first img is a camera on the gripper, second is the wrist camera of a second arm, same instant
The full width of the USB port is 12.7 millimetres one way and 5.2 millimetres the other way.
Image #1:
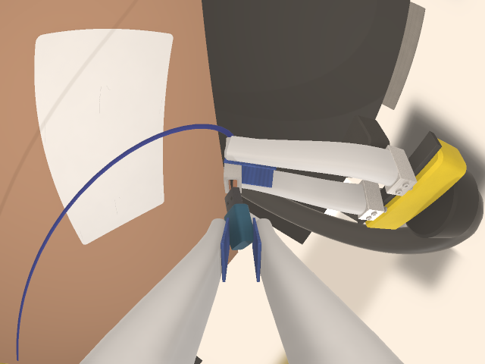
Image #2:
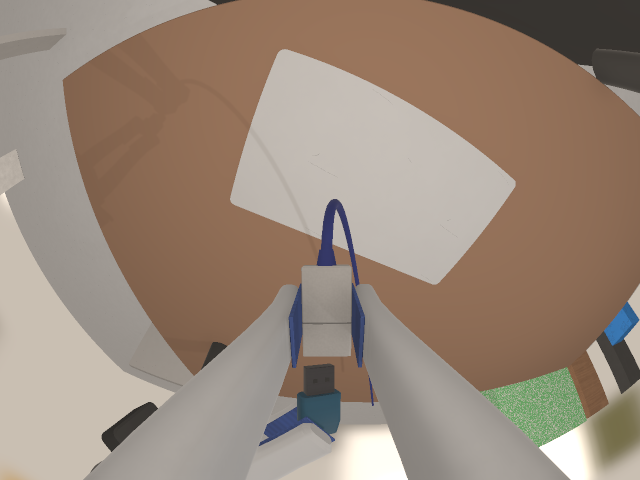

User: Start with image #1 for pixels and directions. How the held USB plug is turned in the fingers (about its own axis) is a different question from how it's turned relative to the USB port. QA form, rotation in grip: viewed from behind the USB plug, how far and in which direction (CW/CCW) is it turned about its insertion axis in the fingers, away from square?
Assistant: 26° CW
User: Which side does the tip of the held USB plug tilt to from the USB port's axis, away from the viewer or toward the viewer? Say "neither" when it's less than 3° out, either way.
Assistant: neither
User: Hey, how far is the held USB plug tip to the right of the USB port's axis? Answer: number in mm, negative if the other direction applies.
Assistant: -0.7
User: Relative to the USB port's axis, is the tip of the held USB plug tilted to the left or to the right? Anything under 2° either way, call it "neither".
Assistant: left
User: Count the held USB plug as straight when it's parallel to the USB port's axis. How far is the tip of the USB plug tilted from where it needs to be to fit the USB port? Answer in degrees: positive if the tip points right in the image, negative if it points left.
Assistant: -11°
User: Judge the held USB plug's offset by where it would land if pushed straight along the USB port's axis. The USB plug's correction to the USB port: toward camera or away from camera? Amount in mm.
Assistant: Away from camera, 3.2 mm.
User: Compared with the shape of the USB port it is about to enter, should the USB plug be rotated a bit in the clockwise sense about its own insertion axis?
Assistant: No
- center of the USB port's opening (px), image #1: [233, 185]
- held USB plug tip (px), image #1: [231, 192]
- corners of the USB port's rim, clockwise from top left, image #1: [228, 179], [237, 179], [237, 191], [229, 191]
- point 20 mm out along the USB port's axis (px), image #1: [232, 215]
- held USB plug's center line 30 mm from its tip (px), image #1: [241, 242]
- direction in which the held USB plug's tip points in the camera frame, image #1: [-0.20, -0.81, 0.56]
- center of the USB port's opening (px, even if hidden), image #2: [327, 351]
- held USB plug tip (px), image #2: [319, 365]
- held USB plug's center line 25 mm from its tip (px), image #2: [319, 419]
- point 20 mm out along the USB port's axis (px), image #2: [327, 393]
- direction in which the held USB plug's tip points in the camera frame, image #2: [0.00, -0.97, 0.24]
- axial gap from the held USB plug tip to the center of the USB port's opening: 6.8 mm
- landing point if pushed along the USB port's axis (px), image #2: [318, 350]
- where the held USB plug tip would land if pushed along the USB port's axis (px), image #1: [231, 182]
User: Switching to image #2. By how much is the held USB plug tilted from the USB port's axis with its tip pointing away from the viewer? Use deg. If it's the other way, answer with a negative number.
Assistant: +11
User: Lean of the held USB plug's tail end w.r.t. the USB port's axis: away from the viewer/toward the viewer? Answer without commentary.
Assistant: toward
